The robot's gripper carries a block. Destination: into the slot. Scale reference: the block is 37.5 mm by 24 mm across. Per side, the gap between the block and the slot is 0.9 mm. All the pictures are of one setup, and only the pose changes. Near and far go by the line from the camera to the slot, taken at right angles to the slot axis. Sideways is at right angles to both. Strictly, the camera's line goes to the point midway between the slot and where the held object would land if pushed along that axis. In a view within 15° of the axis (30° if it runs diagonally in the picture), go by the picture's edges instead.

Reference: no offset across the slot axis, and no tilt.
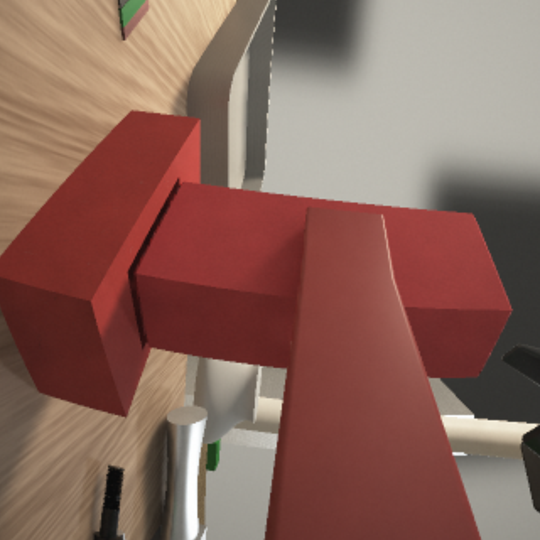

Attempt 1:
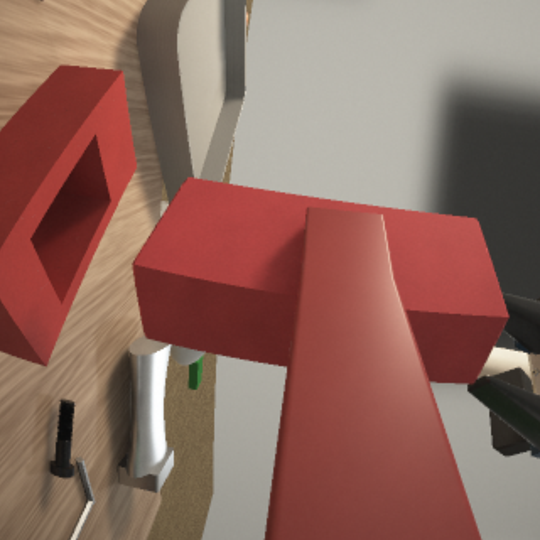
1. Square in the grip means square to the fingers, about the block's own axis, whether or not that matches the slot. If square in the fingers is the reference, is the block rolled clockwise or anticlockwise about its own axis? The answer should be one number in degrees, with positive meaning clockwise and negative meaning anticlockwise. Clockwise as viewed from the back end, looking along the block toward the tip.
0
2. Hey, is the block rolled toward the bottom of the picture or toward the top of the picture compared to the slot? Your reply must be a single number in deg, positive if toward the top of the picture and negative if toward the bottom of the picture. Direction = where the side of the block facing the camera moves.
11
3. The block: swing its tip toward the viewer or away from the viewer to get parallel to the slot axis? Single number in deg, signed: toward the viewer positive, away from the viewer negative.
2
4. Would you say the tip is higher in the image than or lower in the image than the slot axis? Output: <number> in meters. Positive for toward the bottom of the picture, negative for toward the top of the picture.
0.005
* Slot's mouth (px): [76, 217]

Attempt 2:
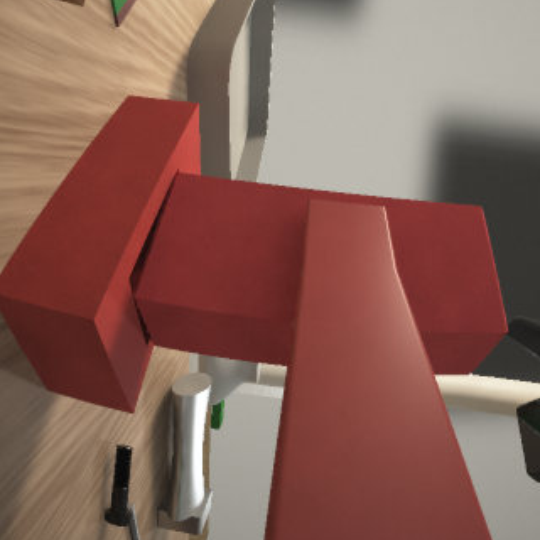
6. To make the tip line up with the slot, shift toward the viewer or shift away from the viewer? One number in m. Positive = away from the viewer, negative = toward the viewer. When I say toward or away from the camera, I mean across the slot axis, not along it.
0.000
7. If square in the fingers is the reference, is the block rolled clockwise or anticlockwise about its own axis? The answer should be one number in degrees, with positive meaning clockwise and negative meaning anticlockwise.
-15
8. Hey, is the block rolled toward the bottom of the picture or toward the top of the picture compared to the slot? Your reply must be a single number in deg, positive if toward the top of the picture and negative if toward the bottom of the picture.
-8
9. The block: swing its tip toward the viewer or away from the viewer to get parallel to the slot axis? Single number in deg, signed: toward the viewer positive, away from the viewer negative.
0
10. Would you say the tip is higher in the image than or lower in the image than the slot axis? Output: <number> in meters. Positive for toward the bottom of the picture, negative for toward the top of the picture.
0.001
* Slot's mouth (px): [161, 254]

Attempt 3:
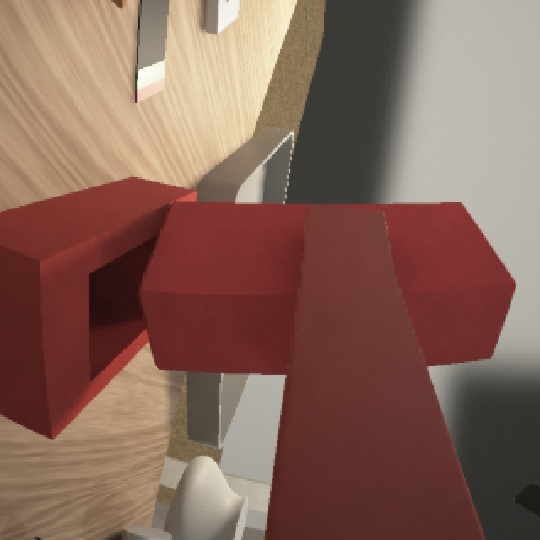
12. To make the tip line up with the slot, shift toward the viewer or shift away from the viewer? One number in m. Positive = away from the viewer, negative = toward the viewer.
-0.005
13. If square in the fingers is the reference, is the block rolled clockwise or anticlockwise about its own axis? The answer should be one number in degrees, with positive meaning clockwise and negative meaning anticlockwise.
5
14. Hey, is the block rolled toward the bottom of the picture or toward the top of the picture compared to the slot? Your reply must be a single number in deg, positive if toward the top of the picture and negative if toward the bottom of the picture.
-18
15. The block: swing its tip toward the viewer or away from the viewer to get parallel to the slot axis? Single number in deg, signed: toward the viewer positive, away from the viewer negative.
-6
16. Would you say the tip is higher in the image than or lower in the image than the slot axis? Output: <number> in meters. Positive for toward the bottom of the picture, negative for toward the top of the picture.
-0.006
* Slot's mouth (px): [130, 298]
